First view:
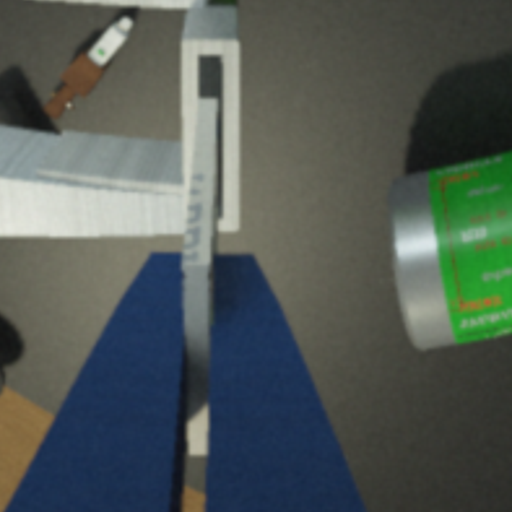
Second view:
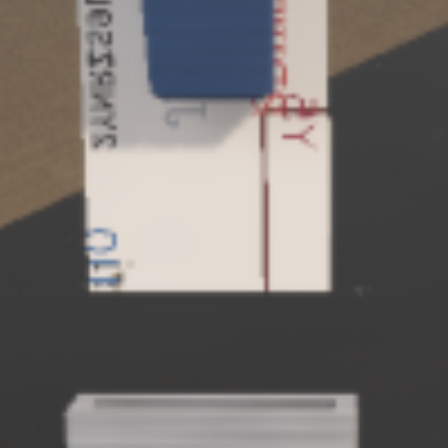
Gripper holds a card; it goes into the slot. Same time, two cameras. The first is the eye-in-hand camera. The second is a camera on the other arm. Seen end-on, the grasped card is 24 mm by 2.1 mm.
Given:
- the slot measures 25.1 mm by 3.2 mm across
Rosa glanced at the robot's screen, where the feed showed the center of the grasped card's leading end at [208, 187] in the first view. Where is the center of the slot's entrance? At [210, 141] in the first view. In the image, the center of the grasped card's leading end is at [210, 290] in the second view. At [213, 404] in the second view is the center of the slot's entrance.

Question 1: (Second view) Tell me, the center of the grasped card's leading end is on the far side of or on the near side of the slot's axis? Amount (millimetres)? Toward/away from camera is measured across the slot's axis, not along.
0.0 mm
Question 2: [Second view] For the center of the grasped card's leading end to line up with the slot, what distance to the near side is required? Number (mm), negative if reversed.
0.0
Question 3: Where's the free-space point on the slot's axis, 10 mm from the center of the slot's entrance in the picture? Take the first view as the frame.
[208, 179]
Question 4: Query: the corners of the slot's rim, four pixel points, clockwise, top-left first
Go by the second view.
[94, 399], [336, 399], [334, 409], [88, 409]
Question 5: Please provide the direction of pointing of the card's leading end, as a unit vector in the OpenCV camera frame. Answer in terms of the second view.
[0.00, 0.98, 0.18]
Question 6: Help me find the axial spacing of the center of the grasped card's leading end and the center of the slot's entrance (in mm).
12.0 mm
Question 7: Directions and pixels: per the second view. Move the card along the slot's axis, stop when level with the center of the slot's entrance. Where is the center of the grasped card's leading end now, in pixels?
[213, 404]
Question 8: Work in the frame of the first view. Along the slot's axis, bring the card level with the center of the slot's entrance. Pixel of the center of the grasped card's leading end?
[210, 141]
